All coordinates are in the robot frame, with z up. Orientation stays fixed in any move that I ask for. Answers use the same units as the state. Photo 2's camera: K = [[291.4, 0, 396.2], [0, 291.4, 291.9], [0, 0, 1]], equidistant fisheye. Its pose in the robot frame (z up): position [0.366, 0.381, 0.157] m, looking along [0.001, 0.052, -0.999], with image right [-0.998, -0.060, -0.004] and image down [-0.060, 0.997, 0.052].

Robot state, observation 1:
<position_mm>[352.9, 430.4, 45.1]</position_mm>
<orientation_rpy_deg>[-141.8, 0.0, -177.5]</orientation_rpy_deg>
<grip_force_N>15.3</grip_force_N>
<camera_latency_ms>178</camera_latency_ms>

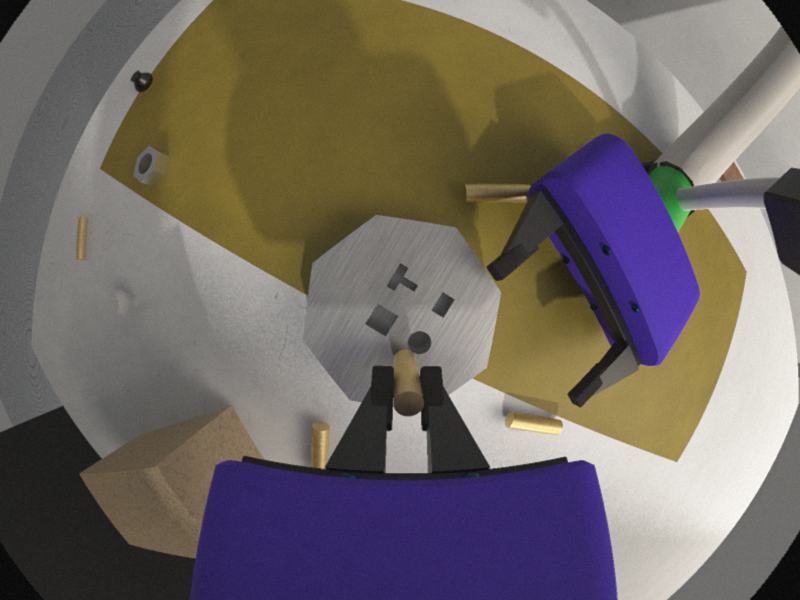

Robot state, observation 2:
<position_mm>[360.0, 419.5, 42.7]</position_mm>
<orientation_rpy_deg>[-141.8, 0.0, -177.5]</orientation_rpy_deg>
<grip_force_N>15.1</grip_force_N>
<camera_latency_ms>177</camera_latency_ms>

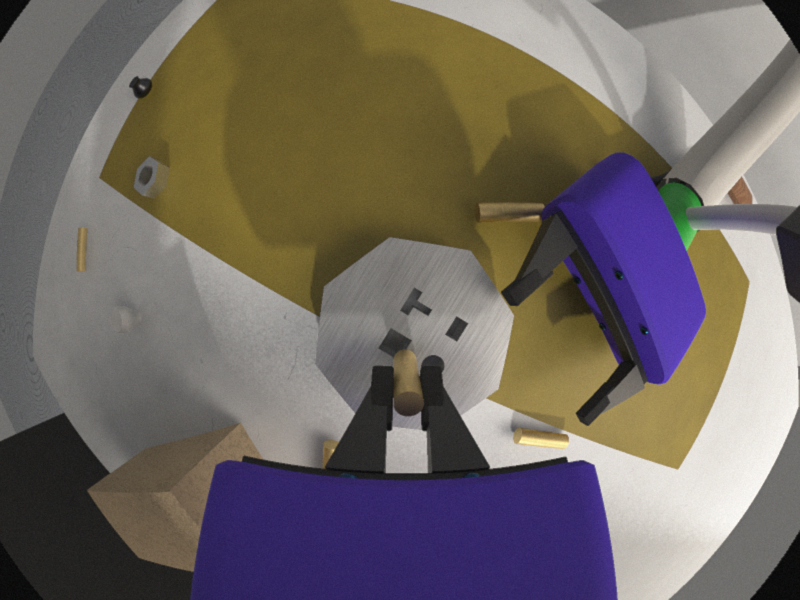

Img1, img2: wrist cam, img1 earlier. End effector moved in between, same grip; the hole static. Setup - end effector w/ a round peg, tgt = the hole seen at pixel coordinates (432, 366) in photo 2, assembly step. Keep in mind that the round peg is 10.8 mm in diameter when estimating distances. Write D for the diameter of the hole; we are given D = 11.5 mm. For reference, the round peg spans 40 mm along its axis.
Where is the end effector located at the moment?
[360.0, 419.5, 42.7]
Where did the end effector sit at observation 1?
[352.9, 430.4, 45.1]
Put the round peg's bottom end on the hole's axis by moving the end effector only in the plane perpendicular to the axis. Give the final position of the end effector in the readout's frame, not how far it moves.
[346.2, 422.4, 42.7]
